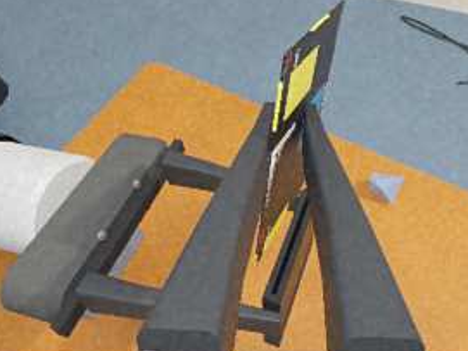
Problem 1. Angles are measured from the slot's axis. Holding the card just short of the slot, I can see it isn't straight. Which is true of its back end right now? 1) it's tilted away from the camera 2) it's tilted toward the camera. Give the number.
1
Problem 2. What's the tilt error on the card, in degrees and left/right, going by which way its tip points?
6.0° left
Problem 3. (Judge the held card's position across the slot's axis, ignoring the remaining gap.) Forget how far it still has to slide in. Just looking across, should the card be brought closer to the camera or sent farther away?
farther away
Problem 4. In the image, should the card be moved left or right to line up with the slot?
Right
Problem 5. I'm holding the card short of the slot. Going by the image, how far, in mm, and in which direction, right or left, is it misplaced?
5 mm, left
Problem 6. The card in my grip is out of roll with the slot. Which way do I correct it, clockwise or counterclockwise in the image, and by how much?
Counterclockwise, by 4.6°.
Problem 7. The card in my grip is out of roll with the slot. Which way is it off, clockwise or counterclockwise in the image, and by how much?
Clockwise, by 4.6°.
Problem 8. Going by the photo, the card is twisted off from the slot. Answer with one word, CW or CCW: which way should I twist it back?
CCW
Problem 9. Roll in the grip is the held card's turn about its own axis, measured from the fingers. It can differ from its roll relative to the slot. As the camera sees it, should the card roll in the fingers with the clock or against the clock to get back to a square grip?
against the clock
